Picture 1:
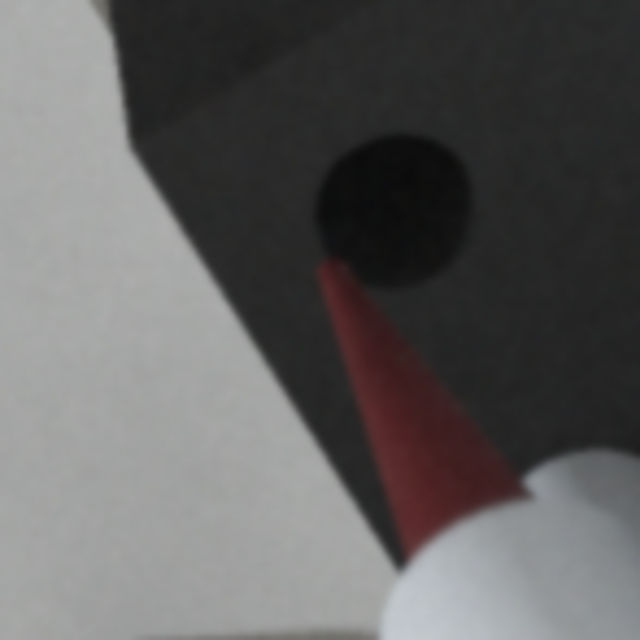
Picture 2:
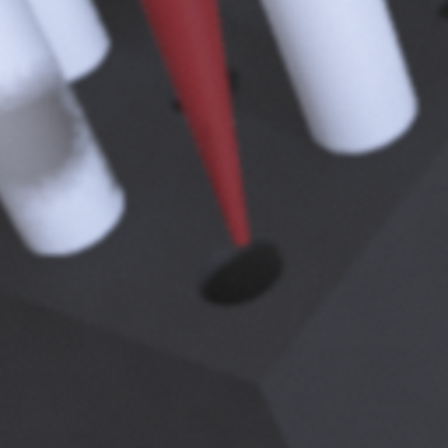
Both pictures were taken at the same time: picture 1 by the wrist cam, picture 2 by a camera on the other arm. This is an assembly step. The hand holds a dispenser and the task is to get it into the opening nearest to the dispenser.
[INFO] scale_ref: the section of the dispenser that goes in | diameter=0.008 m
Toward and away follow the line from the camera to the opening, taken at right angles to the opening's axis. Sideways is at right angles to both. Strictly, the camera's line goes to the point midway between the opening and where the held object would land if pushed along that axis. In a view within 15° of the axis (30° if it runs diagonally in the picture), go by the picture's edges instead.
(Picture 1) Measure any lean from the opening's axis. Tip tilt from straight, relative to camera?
11° toward the camera.
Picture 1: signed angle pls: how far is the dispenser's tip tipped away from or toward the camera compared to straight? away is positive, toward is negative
-11°
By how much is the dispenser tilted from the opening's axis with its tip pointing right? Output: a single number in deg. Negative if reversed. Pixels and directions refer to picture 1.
-3
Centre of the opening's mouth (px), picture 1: (396, 212)
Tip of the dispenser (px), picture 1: (331, 270)
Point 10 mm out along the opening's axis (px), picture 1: (423, 265)
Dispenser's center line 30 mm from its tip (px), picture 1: (492, 567)
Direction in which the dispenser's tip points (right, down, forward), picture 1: [-0.13, -0.49, 0.86]
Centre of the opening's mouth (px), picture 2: (240, 272)
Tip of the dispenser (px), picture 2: (241, 241)
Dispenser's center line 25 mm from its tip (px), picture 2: (187, 30)
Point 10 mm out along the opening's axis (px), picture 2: (211, 207)
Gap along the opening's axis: 8.1 mm
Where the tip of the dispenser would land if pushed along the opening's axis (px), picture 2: (264, 294)
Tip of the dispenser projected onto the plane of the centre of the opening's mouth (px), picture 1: (314, 227)
